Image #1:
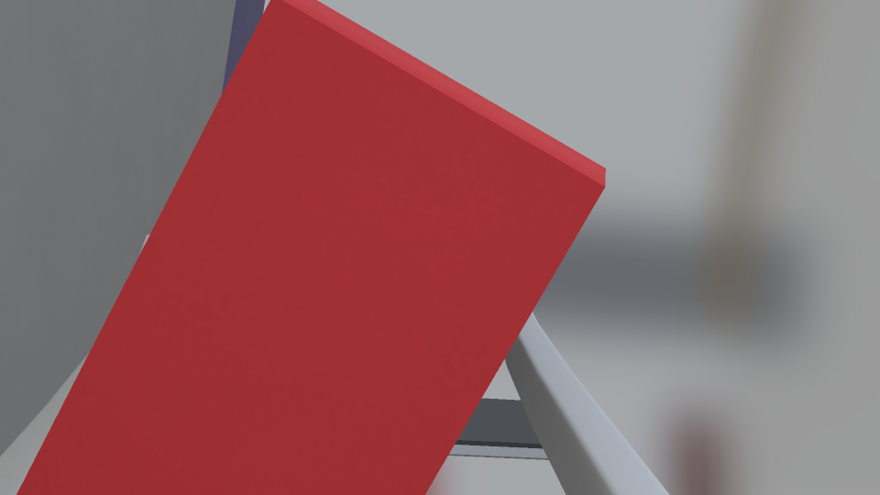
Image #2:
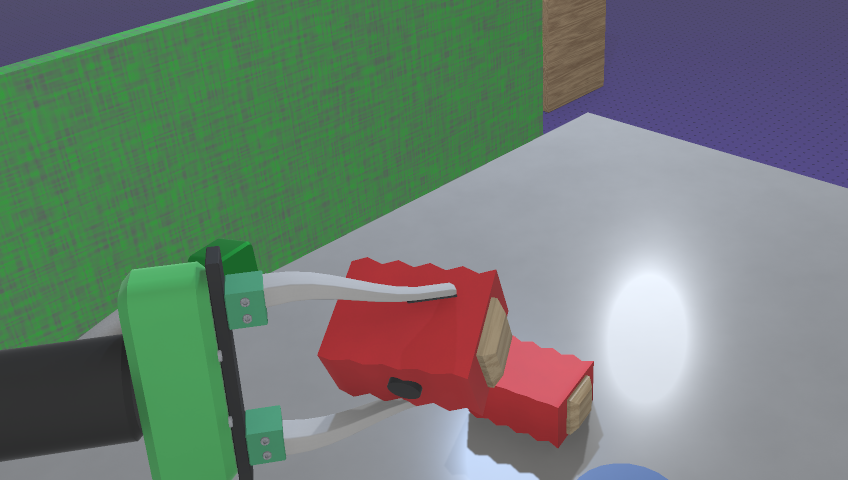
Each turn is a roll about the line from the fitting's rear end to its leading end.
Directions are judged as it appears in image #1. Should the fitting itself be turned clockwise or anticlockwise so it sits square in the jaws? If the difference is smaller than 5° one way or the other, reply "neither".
anticlockwise
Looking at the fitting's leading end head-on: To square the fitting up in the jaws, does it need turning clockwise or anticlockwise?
clockwise
